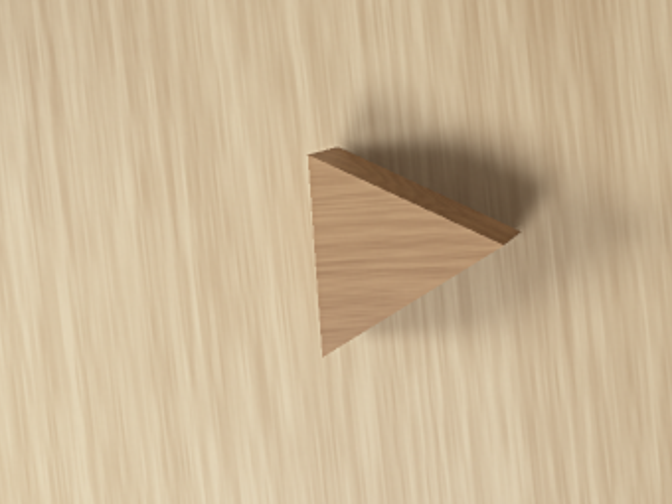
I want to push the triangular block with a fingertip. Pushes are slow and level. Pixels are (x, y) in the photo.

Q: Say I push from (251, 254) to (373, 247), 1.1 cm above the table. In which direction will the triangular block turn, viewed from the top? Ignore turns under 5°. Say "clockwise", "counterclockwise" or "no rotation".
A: no rotation
